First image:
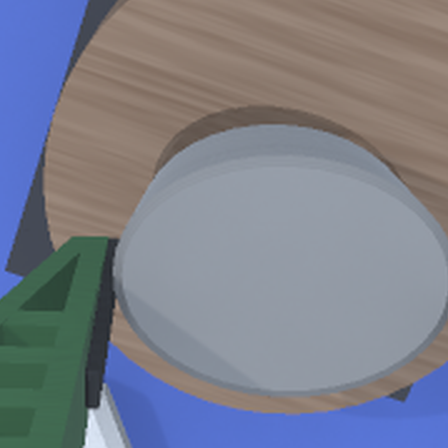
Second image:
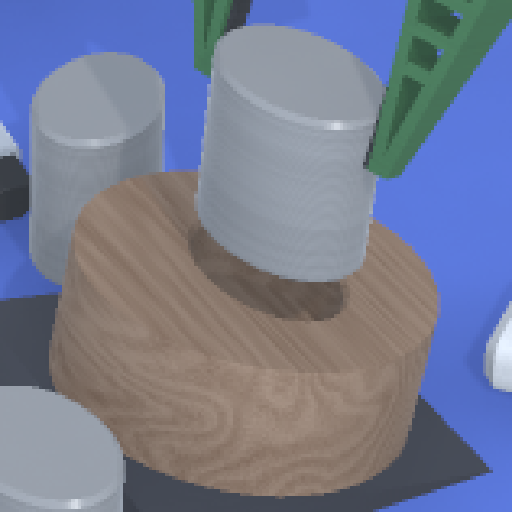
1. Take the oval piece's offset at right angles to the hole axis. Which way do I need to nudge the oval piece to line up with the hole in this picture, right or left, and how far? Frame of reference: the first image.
Right, 1.5 mm

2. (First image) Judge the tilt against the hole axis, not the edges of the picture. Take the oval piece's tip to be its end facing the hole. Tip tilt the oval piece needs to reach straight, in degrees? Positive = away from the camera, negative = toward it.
-9°

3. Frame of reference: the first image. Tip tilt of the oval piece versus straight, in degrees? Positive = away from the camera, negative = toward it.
+9°

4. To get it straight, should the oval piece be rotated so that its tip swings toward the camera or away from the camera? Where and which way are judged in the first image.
Toward the camera

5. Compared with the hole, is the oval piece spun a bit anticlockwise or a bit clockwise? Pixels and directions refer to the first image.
anticlockwise

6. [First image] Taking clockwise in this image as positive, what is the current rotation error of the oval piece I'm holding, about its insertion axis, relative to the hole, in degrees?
-17°

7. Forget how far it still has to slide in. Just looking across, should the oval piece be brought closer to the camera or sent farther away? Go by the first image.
farther away
